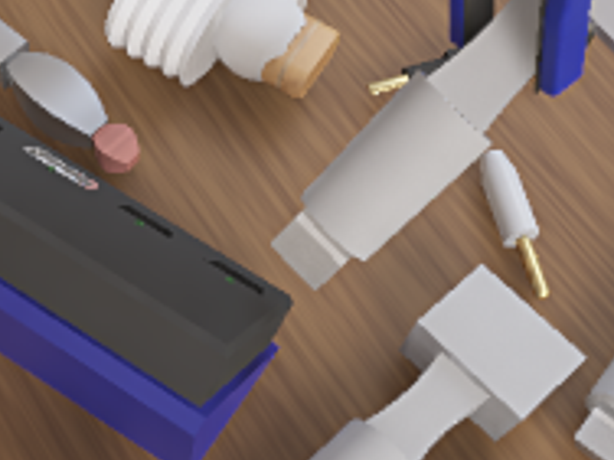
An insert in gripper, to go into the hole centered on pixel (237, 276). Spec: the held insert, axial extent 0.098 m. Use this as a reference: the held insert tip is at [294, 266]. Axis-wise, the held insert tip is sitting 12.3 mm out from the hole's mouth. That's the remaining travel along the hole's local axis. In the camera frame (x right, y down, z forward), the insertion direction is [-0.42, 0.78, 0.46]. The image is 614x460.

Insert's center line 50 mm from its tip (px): [466, 96]
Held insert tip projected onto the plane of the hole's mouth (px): [268, 311]
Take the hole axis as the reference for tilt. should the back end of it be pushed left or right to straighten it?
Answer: left
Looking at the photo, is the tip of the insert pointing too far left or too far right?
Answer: It's pointing too far left.
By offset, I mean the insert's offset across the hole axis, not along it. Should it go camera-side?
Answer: No.
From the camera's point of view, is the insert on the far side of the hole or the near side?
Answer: The near side
